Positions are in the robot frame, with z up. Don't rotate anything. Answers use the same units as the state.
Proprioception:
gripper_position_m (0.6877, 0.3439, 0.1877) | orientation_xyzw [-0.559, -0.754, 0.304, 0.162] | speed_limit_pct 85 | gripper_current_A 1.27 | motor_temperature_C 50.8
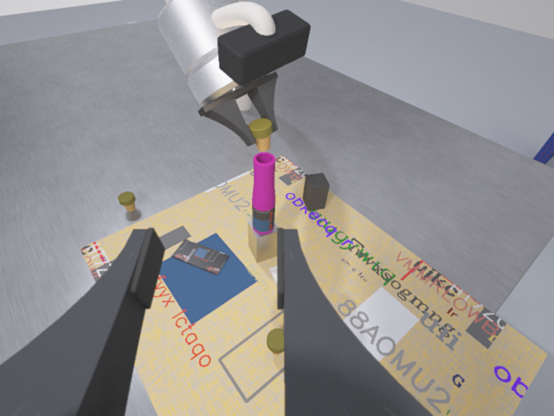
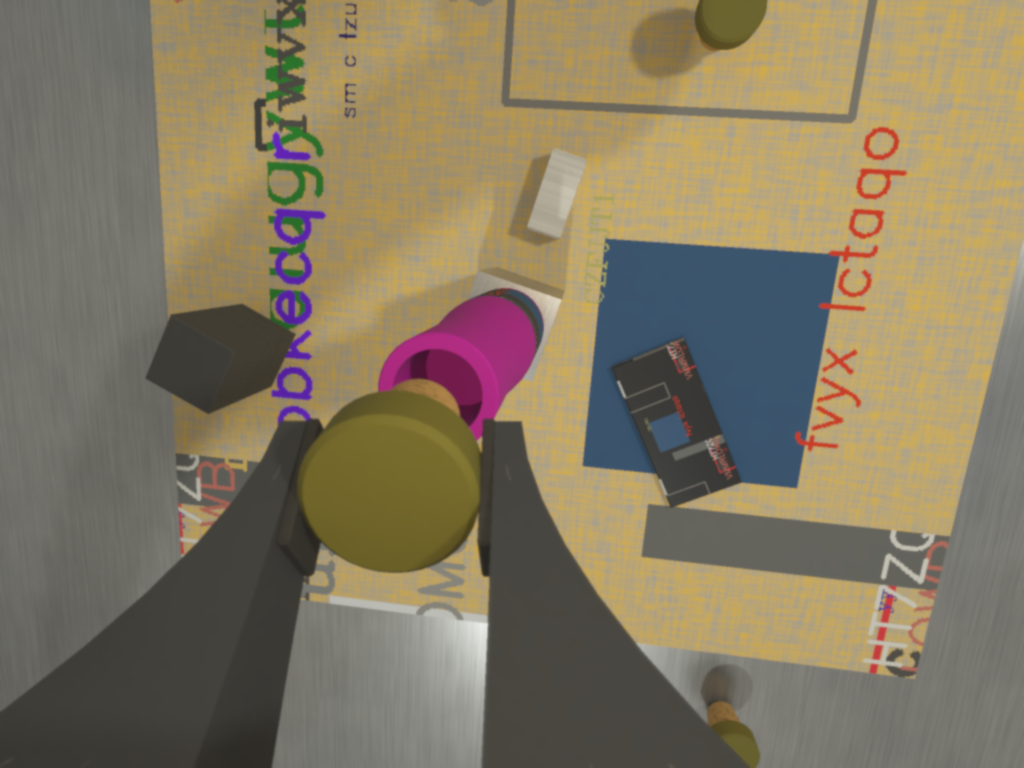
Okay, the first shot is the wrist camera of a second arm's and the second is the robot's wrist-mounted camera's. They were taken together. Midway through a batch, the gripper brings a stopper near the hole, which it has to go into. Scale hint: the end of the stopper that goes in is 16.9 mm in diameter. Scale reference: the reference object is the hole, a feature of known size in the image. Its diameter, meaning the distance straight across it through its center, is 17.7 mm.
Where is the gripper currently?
(0.6877, 0.3439, 0.1877)
